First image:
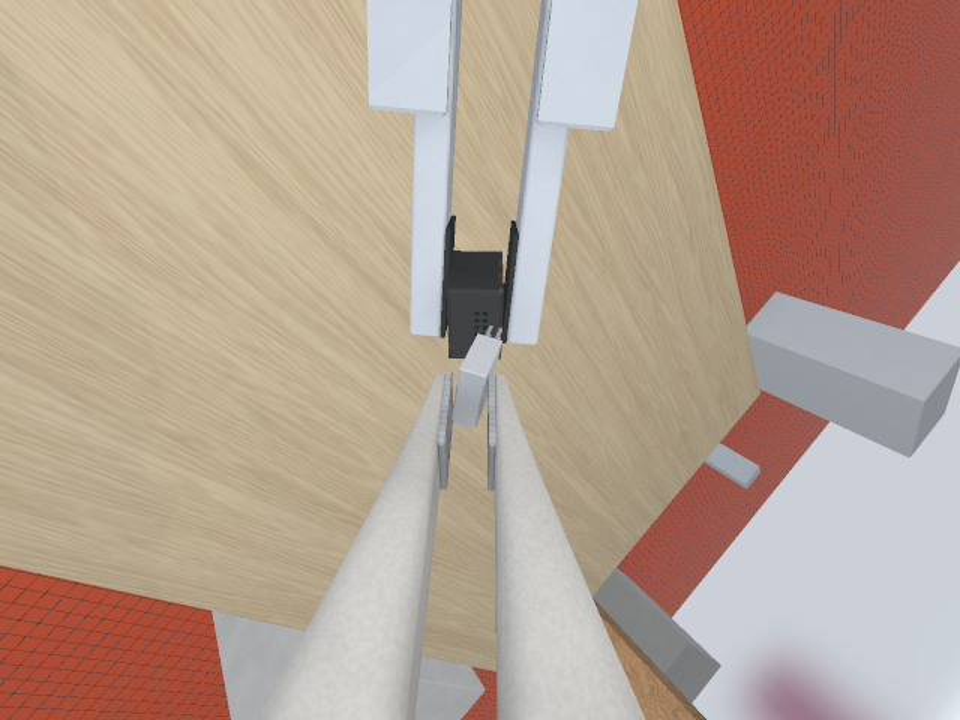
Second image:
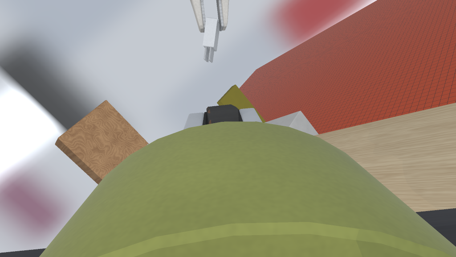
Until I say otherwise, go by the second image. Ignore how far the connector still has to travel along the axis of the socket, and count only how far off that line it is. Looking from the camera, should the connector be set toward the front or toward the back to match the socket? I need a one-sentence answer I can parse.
It should be set toward the back.
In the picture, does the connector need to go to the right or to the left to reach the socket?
It needs to go to the right.
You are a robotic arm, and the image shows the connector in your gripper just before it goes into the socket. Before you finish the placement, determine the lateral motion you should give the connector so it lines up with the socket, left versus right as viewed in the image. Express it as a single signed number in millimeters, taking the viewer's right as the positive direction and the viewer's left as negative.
+2.7 mm
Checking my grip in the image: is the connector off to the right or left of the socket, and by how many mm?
Left, 2.7 mm
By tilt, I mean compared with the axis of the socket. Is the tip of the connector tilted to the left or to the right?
The tip is tilted to the left.
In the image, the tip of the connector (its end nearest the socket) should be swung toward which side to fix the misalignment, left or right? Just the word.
right
